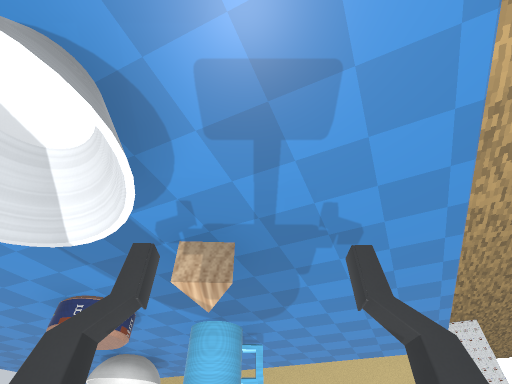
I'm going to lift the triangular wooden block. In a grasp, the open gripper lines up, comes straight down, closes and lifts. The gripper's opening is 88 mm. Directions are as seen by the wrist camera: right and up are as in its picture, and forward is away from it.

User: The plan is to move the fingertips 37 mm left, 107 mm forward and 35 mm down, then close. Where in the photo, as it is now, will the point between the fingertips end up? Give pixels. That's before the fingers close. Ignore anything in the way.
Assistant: [210, 265]

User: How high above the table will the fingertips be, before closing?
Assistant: 11 mm

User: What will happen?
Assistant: It's held firmly, and lifts cleanly.

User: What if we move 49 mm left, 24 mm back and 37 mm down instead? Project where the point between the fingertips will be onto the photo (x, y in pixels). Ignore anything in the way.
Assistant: [121, 362]

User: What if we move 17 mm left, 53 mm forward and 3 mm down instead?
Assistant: [228, 237]

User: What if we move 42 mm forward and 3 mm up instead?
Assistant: [253, 230]

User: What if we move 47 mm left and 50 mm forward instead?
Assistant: [179, 234]
